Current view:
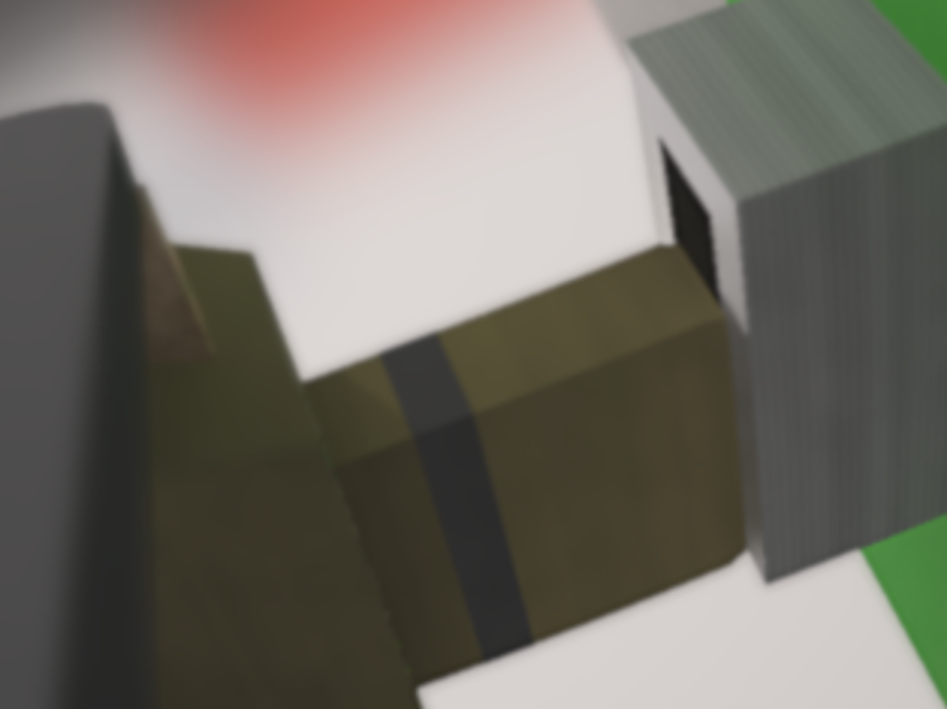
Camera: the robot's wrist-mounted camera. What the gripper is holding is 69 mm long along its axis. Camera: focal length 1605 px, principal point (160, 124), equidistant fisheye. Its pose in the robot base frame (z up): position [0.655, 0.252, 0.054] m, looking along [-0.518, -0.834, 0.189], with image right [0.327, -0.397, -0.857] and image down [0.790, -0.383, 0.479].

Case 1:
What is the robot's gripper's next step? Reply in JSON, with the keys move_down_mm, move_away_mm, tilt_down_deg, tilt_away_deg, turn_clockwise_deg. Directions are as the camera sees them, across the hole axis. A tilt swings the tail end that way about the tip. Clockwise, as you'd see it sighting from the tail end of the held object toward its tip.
{"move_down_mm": -4.0, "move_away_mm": -1.5, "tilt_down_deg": -2, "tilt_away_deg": 1, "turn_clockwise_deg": -2}
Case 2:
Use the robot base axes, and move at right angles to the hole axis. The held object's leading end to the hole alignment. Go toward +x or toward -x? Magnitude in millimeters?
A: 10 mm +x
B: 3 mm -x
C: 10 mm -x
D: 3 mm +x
B
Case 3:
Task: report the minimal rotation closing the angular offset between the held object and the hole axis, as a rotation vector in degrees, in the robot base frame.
[0, -2, 1]
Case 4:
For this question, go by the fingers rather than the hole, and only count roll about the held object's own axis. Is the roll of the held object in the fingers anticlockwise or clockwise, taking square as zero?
clockwise
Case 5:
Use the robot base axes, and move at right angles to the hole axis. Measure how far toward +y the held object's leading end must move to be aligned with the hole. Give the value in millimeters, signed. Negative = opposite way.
2
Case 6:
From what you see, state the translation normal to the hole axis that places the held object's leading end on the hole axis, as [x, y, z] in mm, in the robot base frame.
[-3.4, 2.5, -0.8]
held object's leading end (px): (716, 408)
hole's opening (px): (703, 329)
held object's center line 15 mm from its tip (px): (441, 517)
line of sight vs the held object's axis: 77 deg
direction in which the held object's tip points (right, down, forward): [0.94, -0.35, -0.04]
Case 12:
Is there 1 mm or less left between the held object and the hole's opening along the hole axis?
yes
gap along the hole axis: 0 mm
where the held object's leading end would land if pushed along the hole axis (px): (723, 405)
